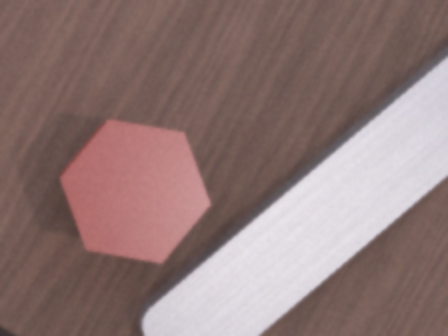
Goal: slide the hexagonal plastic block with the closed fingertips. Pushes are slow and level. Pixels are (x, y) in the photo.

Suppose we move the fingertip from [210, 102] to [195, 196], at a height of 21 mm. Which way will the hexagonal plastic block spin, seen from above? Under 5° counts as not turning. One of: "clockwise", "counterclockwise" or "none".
clockwise
